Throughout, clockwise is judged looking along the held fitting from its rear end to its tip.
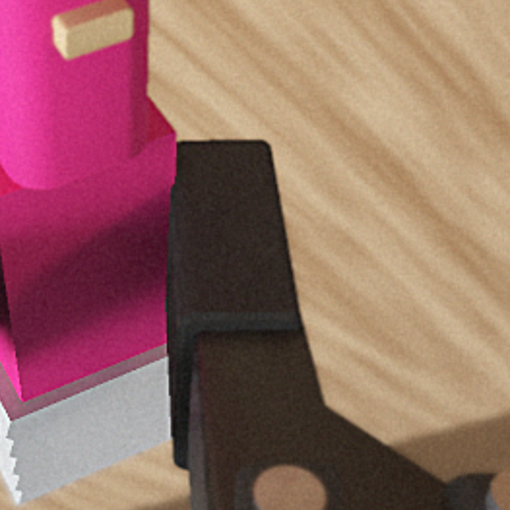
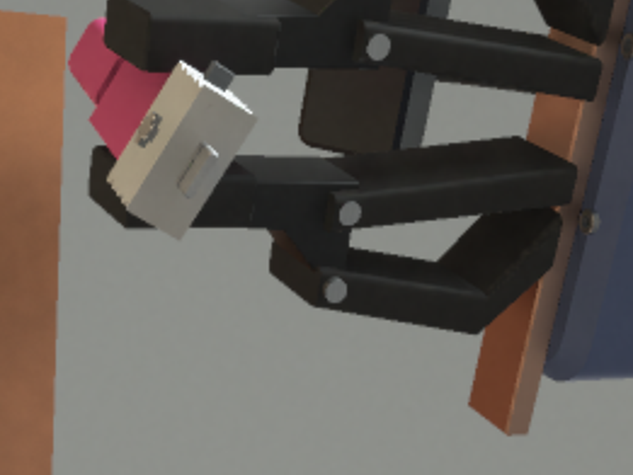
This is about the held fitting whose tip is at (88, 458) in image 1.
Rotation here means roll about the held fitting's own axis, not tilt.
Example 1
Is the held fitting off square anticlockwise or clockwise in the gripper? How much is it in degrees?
26.5 deg anticlockwise
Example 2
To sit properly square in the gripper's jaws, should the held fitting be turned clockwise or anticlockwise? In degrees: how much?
26.5 deg clockwise
